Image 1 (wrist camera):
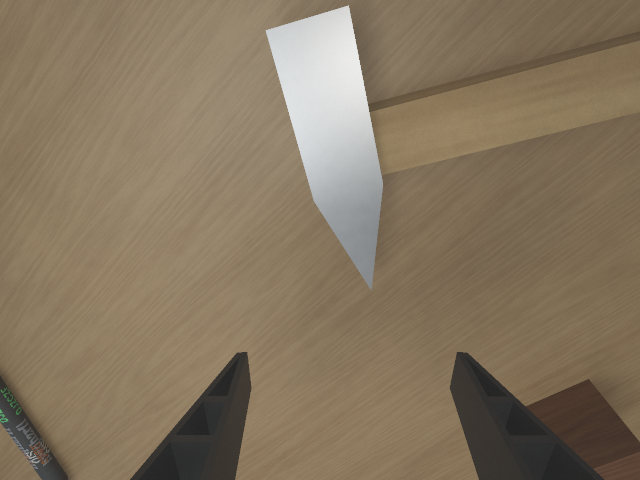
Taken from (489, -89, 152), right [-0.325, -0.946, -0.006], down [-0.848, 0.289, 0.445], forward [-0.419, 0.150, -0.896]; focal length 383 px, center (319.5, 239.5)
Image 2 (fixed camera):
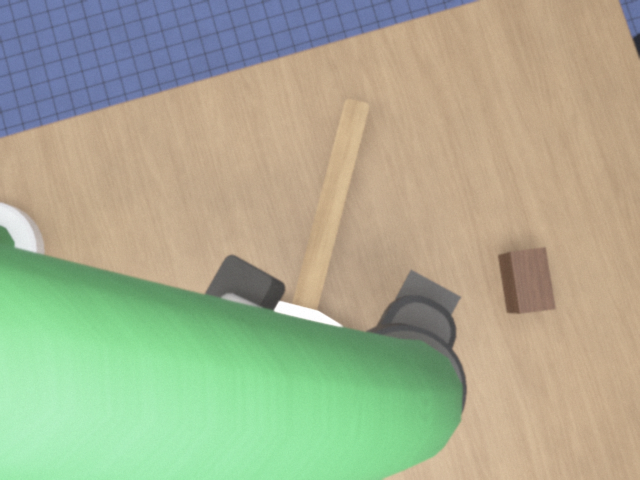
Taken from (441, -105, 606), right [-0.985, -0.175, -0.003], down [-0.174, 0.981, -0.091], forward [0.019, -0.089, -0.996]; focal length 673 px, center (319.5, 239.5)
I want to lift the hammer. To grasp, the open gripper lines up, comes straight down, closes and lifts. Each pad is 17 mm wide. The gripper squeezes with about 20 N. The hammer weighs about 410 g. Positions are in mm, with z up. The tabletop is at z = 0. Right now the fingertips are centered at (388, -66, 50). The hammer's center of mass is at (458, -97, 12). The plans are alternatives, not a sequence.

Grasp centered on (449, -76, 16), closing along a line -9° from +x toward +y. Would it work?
No.

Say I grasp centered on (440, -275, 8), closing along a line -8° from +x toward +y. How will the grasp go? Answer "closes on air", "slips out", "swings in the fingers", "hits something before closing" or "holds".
swings in the fingers

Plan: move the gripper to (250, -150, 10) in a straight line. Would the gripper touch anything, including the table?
Yes.

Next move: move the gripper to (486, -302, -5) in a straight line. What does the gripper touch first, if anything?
The hammer

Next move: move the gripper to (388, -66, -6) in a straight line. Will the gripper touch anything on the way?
Yes.
